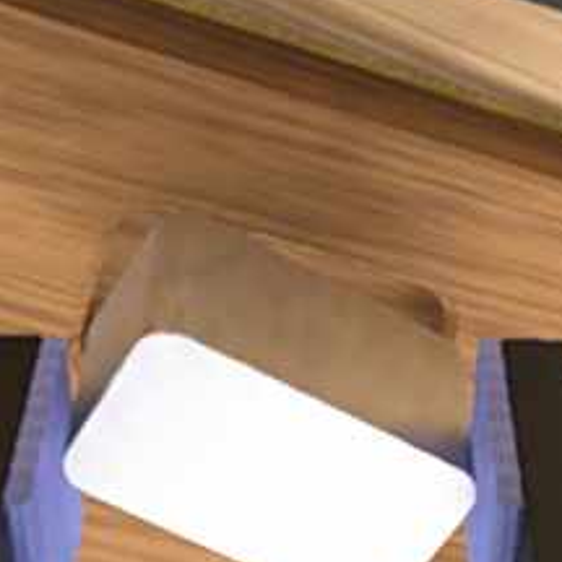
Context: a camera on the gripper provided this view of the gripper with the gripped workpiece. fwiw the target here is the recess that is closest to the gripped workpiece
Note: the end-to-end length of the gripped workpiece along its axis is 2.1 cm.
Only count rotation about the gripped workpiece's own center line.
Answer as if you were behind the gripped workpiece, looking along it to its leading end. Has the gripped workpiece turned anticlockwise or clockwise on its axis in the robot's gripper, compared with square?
Clockwise
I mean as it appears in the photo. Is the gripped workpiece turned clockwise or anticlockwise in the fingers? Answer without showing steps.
Clockwise
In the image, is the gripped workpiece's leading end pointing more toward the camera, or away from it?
Away
